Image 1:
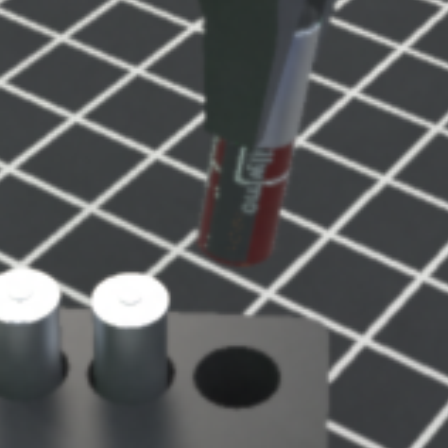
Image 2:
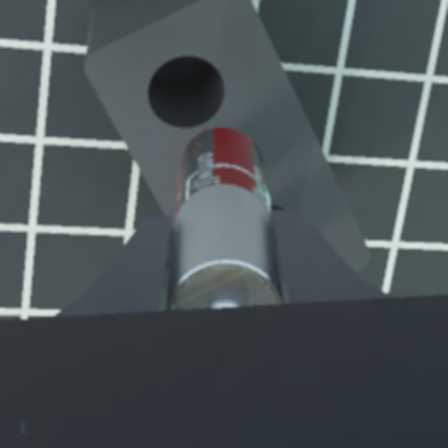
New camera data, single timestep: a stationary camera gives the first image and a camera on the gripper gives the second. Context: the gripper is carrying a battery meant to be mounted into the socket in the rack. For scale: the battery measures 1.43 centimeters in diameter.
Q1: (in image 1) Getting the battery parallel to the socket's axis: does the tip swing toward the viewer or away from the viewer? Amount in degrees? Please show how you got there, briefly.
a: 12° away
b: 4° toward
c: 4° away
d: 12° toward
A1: If it were straight, the battery would be seen about 49° from end-on
It's seen about 53° from end-on
Its rear end leans 53 - 49 = 4° away from the viewer, so its tip points toward the viewer
Final answer: c

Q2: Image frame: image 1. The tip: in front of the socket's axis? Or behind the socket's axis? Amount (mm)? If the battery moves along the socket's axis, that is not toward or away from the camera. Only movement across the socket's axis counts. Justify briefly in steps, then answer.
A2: Image 1: tip at x=234, y=243, socket at x=237, y=376
Image 2: tip at x=220, y=164, socket at x=186, y=92
Let g be the gap along the axis, d the offset away from image 1's camera, and s the offset to the right in image 1
s ≈ -1.2 mm
In image 1 it looks 24.0 mm out along the axis: 0.71 g + 0.7 d = 24.0
In image 2 it looks 3.1 mm across the axis (right is positive): -0.97 d - 0.26 s = 3.1
Solving: g = 36.6 mm, d = -2.9 mm
Final answer: in front, 2.9 mm

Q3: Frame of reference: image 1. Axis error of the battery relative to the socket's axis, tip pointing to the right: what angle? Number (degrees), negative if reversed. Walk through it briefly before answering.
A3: Tip at x=234, y=243
10 mm back along its center line: x=243, y=199
If it were straight, that would be at x=235, y=200
The difference has a component of 7.5 px to the right
At about 5.53 px/mm, that's 7.5 / 5.53 = 1.4 mm
Its rear end leans asin(1.4 / 10) = 8° that way, so its tip points to the left
Final answer: -8

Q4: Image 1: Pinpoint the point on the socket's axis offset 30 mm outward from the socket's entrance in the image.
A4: x=240, y=260

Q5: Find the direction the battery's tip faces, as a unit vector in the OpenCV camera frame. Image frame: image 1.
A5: [-0.18, 0.86, 0.48]

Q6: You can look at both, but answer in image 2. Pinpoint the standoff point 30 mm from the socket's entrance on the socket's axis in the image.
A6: x=200, y=150

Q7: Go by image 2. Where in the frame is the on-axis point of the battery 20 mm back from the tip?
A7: x=222, y=211

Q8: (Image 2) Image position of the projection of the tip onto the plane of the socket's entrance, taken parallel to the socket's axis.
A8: x=200, y=91

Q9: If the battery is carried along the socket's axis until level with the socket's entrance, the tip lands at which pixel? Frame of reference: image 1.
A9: x=230, y=387

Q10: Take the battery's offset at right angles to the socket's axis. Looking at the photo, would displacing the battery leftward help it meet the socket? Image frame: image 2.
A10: Yes
